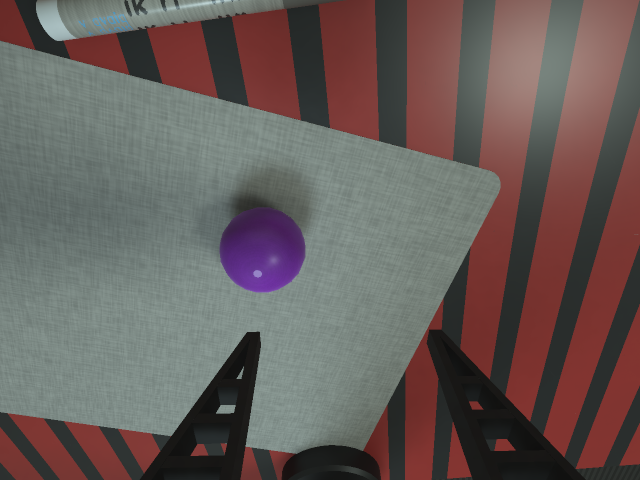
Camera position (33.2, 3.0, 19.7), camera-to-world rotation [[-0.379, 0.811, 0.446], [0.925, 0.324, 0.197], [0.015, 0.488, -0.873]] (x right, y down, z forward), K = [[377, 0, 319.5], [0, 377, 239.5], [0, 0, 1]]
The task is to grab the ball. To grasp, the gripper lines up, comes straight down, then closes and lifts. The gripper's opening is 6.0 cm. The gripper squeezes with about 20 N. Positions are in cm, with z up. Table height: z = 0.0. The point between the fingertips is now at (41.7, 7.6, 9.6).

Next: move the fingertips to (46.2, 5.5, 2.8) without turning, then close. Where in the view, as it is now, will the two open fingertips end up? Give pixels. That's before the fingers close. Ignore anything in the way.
(214, 296) and (322, 295)

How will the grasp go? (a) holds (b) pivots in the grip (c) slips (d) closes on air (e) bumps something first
d

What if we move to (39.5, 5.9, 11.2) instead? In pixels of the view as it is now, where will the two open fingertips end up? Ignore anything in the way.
(219, 306) and (429, 304)

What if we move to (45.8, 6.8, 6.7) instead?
(225, 349) and (353, 347)

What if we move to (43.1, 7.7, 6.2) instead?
(263, 305) and (395, 304)

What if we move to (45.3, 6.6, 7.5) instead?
(219, 353) and (354, 351)

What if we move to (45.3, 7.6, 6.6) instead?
(245, 345) and (372, 343)

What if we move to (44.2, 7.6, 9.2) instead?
(242, 374) and (393, 372)

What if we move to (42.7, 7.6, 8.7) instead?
(255, 339) and (409, 337)
